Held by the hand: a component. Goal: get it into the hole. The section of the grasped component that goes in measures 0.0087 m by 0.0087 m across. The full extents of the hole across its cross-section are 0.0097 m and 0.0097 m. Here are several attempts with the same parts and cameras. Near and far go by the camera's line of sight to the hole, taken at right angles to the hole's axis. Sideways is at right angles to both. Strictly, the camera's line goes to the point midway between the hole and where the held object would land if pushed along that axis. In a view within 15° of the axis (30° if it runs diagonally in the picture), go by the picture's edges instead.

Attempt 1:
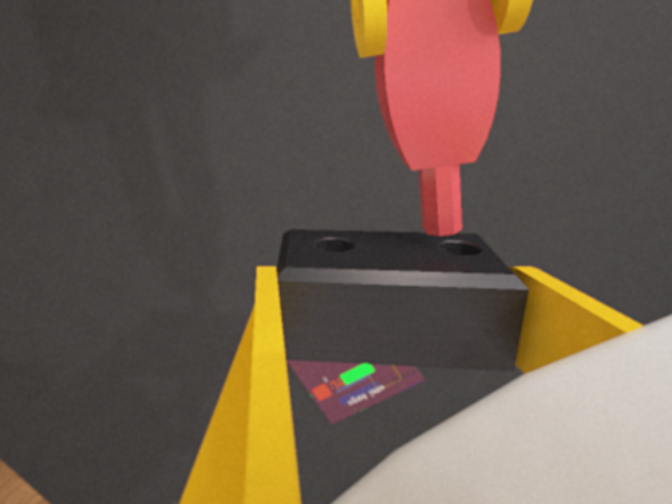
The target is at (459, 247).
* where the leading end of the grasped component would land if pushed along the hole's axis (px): (440, 247)
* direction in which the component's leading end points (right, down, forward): [0.16, 0.94, 0.29]
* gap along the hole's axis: 4.7 mm

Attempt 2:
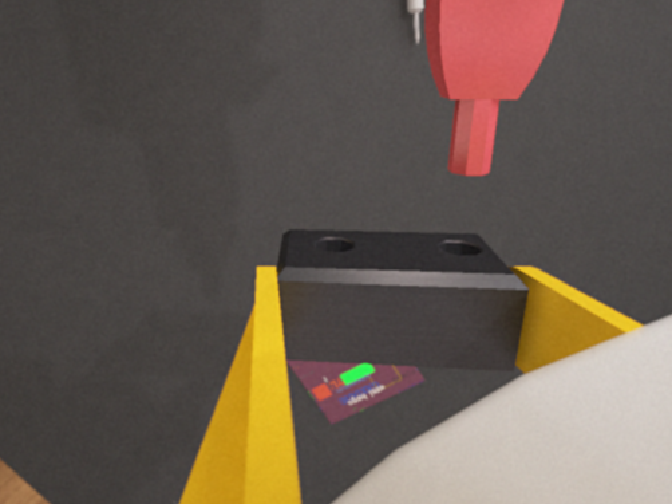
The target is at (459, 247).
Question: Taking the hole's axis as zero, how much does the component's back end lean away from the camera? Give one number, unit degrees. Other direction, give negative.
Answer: 0
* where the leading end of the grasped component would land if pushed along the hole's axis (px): (458, 247)
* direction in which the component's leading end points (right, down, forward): [0.01, 0.95, 0.32]
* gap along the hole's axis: 20.0 mm

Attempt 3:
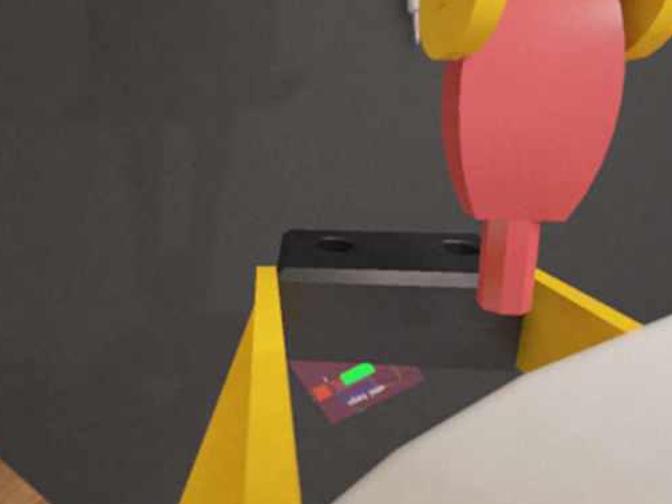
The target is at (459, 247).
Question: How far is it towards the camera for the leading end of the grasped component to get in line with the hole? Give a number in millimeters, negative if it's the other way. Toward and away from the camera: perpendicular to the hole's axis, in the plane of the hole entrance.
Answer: -33.3
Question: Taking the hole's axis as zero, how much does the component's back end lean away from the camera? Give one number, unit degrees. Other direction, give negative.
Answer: 7
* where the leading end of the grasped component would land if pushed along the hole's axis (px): (501, 313)
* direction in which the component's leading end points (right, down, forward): [0.01, 0.98, 0.19]
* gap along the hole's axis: 1.5 mm

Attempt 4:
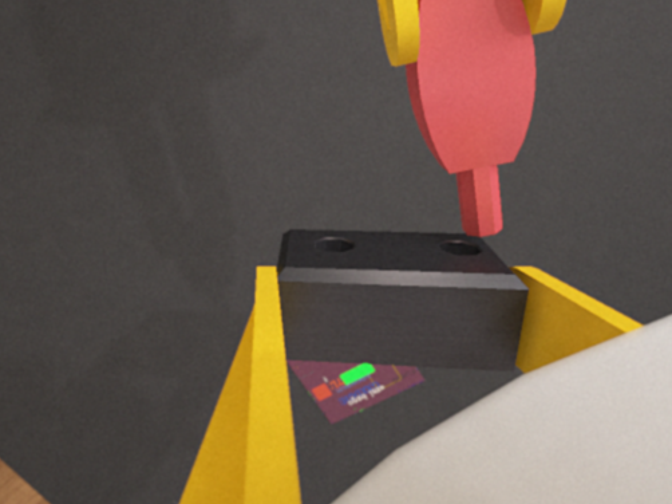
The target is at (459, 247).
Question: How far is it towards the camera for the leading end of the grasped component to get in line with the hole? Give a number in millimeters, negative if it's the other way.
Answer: 3.2
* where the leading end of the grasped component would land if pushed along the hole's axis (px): (479, 245)
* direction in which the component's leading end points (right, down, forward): [0.23, 0.93, 0.29]
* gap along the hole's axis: 4.4 mm

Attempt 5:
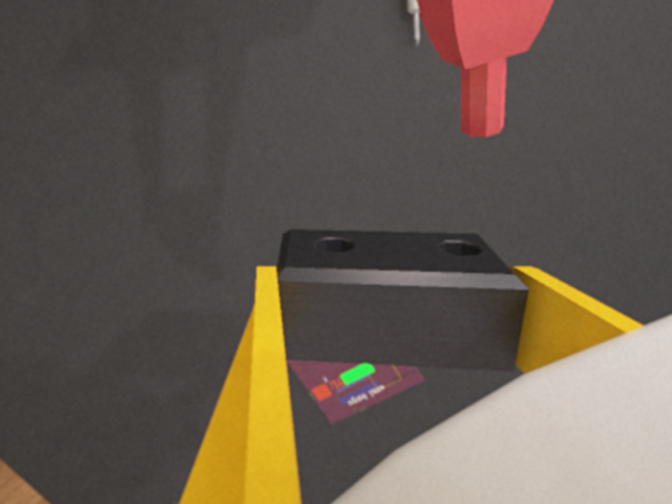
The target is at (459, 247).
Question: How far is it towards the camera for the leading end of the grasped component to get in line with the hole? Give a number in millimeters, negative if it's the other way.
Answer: 1.9
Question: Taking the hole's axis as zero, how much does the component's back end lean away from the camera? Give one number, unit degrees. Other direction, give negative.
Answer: -18
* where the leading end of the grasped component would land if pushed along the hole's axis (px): (466, 245)
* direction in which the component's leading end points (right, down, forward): [0.22, 0.82, 0.53]
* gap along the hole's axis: 30.2 mm

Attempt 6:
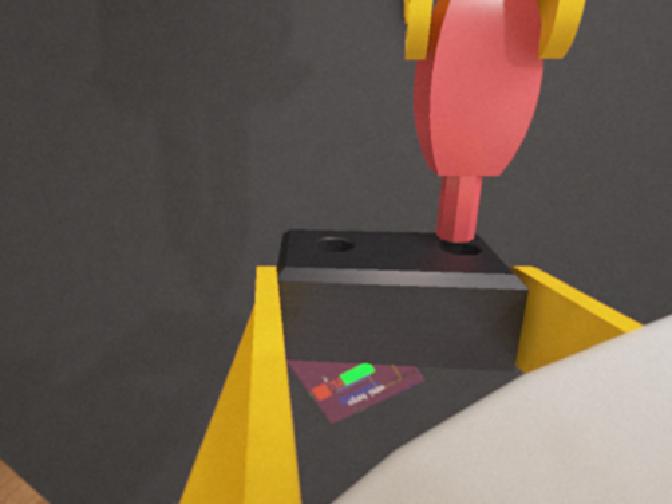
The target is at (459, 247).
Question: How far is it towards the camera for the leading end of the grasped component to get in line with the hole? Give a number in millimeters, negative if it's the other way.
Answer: 4.7
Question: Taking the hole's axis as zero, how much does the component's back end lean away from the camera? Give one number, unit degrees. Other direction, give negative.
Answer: 0
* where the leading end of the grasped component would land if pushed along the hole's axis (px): (453, 240)
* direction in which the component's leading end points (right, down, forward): [0.01, 0.95, 0.32]
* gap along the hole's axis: 1.2 mm

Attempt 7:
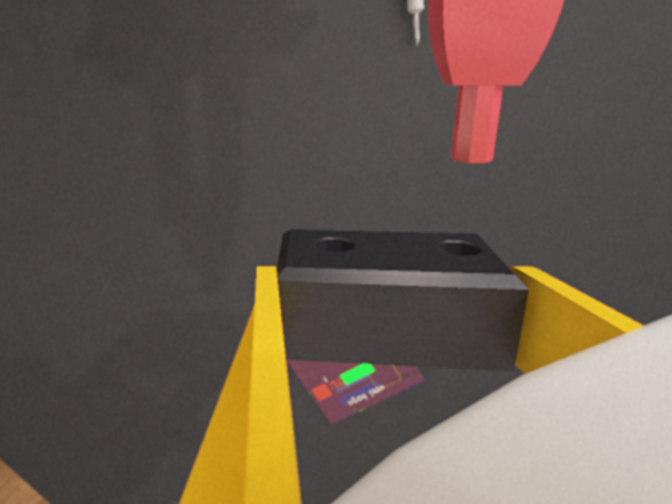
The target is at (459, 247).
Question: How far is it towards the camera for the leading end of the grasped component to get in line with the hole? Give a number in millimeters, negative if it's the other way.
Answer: 0.0
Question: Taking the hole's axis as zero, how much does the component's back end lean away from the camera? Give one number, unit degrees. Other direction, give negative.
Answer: 0
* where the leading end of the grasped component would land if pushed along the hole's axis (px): (459, 247)
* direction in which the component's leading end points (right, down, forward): [0.01, 0.95, 0.32]
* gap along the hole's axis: 23.1 mm

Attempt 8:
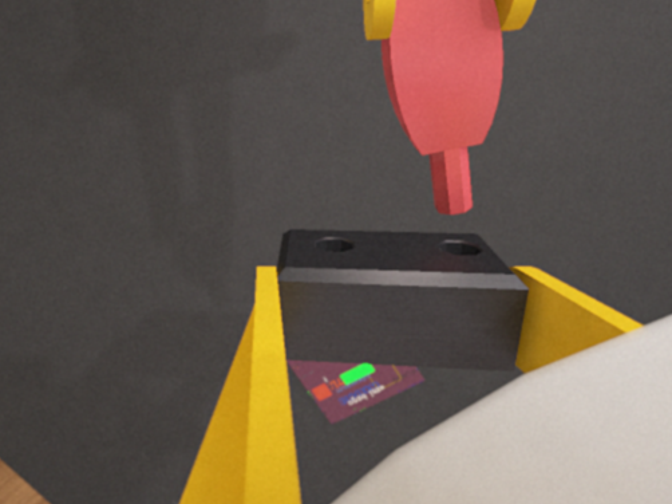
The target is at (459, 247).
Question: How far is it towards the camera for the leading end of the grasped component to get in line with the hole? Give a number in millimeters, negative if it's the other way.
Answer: 8.6
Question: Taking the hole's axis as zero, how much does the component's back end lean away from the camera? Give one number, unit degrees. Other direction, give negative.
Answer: -7
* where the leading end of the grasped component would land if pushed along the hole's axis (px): (450, 235)
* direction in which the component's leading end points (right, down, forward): [0.23, 0.91, 0.34]
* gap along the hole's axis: 7.9 mm
